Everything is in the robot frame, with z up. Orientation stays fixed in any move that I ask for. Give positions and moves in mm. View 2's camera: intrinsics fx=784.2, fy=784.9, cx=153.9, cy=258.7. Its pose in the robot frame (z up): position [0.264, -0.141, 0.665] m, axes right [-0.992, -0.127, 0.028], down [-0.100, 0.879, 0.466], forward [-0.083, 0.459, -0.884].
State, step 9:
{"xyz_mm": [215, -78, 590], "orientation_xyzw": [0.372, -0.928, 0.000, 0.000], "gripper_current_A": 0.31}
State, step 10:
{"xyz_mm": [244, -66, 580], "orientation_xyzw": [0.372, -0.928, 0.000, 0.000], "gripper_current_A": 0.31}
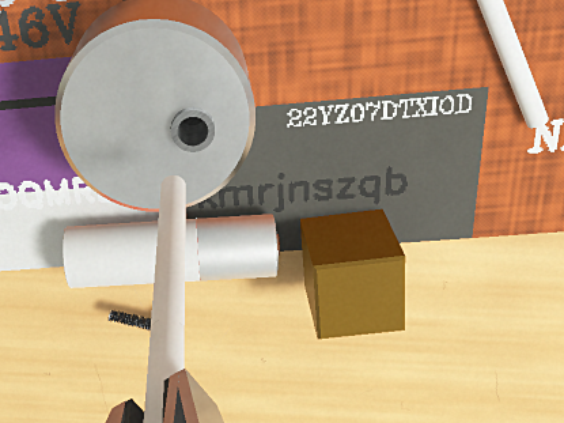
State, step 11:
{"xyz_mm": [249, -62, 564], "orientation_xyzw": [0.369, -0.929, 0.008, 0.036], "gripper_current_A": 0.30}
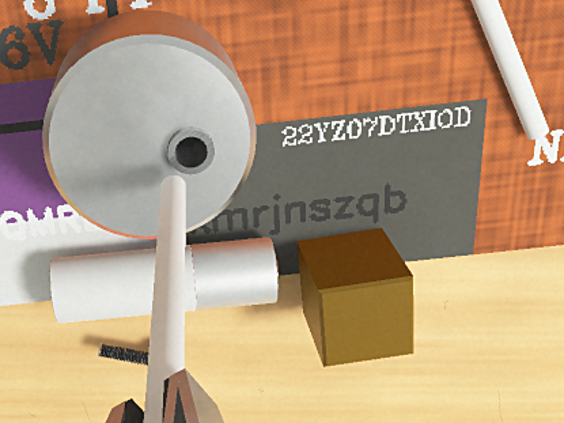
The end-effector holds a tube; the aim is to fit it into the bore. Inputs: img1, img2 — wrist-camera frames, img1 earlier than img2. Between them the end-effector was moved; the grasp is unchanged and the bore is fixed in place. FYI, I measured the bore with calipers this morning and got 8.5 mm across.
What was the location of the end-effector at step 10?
[244, -66, 580]
